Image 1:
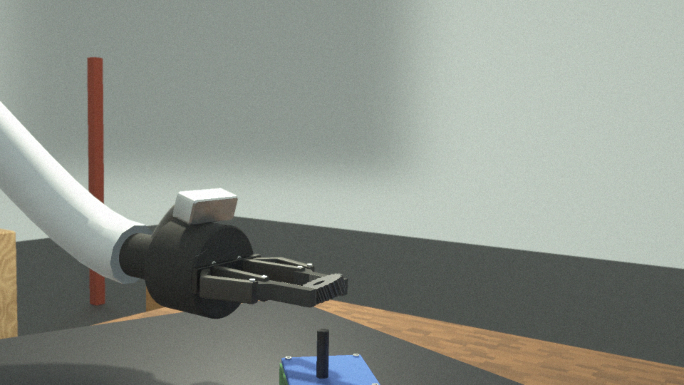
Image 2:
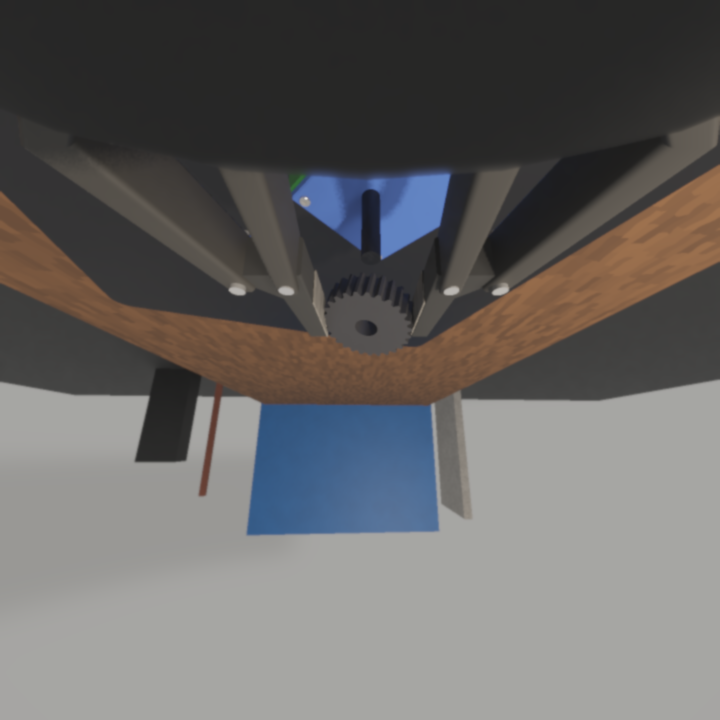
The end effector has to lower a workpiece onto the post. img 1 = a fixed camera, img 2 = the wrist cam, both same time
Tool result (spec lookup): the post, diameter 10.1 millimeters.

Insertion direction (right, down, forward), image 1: [-0.02, 1.00, 0.08]
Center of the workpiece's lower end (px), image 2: (371, 309)
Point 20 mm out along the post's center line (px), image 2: (371, 293)
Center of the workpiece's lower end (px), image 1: (323, 296)
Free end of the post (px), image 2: (371, 258)
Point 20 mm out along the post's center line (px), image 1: (323, 306)
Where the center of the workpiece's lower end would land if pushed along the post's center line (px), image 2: (371, 258)
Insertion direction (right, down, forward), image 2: [0.00, -0.96, 0.28]
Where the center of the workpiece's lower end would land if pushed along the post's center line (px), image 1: (323, 330)
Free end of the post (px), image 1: (323, 330)
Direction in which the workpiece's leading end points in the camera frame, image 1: [0.33, 0.94, 0.08]
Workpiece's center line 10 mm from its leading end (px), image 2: (367, 324)
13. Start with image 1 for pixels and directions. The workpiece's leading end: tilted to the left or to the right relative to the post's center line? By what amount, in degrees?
21° right
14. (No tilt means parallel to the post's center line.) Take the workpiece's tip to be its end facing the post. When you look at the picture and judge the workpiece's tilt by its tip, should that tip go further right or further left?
The tip should go further left.
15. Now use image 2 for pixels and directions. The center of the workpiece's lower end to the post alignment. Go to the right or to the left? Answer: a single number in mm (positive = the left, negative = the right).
0
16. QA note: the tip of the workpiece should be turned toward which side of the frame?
Left
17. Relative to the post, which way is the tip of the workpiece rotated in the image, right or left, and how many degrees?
Right, 11 degrees
